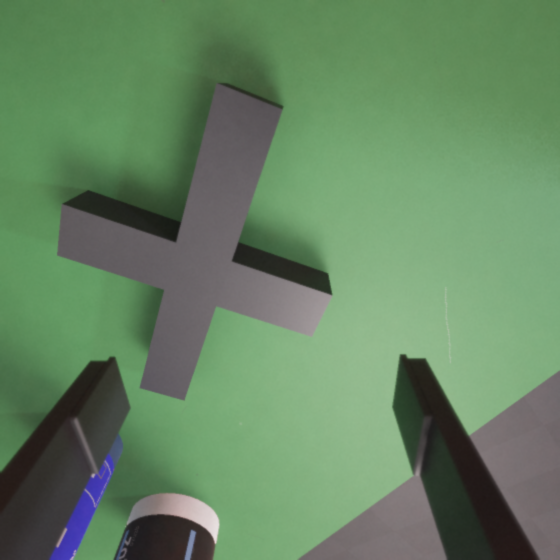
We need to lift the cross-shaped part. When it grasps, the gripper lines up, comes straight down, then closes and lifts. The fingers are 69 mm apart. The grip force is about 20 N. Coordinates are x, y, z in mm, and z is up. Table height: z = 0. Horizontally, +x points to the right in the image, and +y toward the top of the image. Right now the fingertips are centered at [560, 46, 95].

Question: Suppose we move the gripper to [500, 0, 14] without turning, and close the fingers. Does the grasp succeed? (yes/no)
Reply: yes

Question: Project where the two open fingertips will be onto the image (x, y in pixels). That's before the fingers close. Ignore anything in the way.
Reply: [89, 336] and [223, 334]

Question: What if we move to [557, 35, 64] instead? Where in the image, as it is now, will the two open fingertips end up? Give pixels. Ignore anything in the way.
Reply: [158, 344] and [359, 341]

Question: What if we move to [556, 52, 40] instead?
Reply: [168, 267] and [351, 264]

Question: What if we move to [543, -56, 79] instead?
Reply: [146, 536] and [309, 538]

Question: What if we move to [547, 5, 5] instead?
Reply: [184, 319] and [317, 317]

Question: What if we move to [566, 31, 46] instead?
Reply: [197, 323] and [374, 321]

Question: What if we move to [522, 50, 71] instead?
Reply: [33, 318] and [252, 315]
